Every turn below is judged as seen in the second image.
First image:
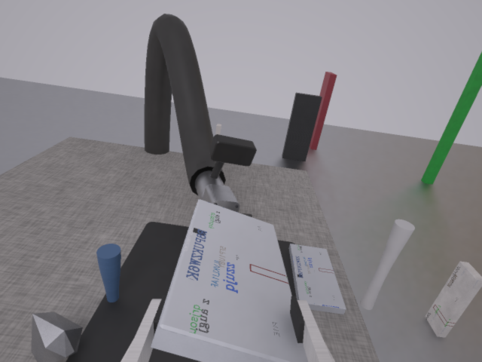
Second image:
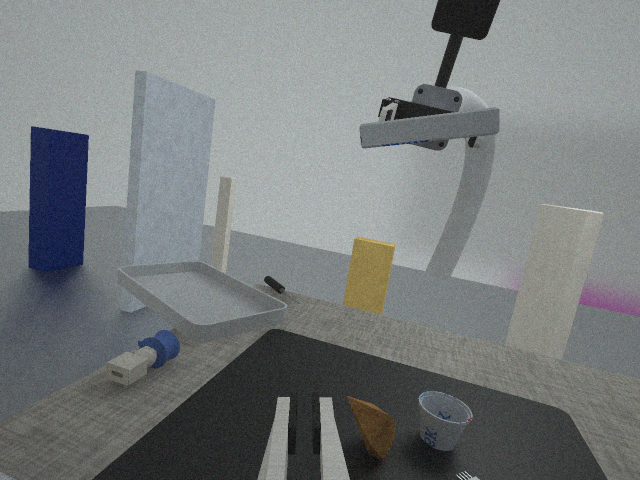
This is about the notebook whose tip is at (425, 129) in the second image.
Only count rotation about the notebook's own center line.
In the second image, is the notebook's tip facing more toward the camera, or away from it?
toward
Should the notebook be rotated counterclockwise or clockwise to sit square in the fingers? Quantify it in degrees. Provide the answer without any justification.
clockwise, 20°
